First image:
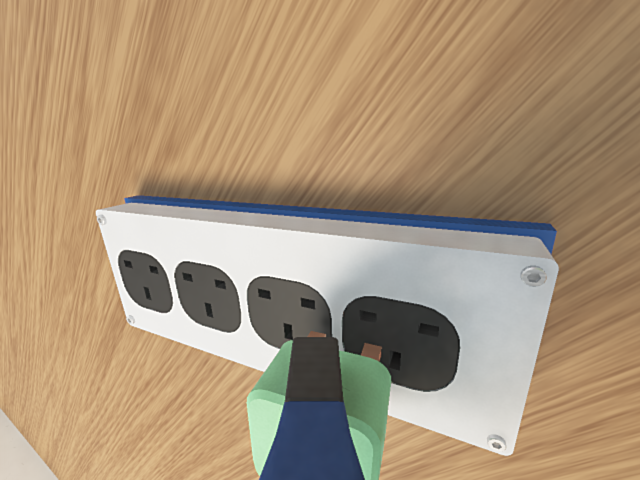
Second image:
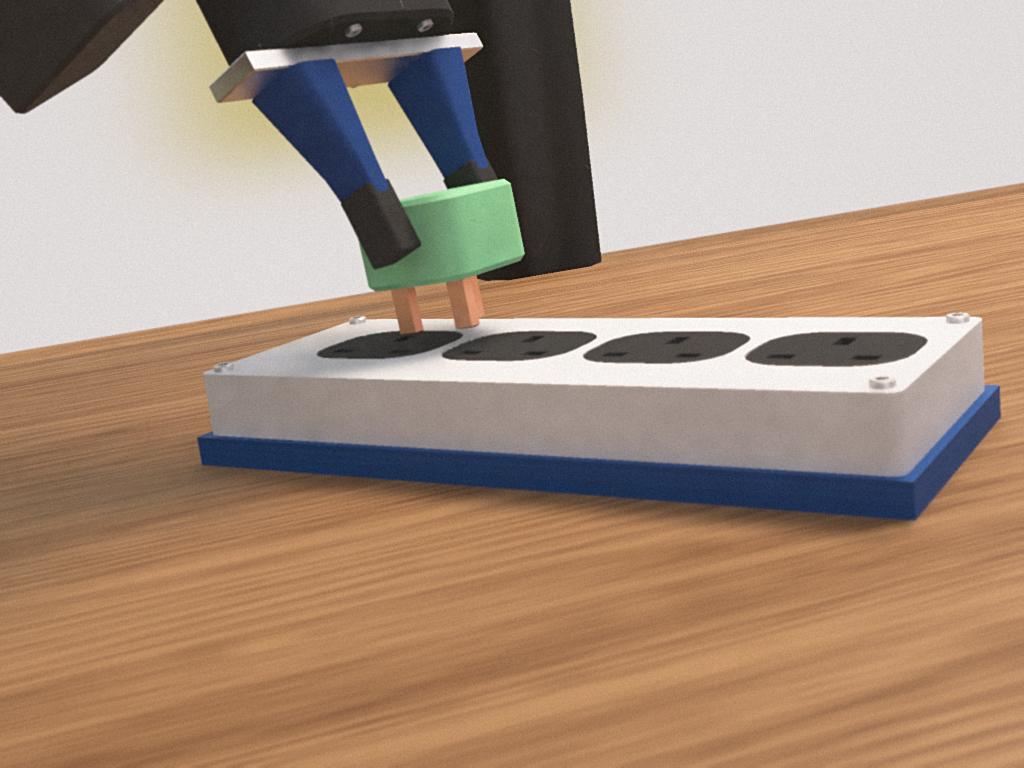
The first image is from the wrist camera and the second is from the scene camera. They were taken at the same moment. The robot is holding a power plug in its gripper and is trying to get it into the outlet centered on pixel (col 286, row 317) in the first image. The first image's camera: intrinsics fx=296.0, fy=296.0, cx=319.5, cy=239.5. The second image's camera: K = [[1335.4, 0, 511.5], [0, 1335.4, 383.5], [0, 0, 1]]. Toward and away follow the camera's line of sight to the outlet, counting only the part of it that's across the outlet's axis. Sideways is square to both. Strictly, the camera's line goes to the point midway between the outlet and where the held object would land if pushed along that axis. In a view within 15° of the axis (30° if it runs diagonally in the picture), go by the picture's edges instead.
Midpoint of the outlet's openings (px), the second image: (518, 345)
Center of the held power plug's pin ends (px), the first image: (344, 361)
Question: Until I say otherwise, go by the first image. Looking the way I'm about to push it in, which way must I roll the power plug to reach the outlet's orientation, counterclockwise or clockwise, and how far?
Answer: Counterclockwise, 2°.
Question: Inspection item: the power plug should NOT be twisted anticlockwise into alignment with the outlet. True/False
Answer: False
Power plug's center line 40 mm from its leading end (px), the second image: (431, 196)
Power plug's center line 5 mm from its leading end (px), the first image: (341, 369)
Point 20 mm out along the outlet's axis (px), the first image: (260, 345)
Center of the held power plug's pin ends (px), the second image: (458, 323)
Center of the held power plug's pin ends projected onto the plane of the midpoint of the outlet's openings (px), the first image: (347, 354)
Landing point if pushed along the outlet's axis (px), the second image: (459, 336)
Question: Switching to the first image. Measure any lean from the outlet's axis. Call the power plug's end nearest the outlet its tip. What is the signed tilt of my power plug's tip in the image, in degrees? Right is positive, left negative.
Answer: -5°
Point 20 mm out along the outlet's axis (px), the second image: (510, 278)
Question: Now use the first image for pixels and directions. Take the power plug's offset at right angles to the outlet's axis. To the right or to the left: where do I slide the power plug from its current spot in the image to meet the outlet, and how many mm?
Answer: To the left, 30.0 mm
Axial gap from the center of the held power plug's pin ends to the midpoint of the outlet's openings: 0.0041 m
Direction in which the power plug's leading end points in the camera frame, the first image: [0.33, -0.33, 0.88]
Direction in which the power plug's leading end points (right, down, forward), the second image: [0.20, 0.97, 0.17]
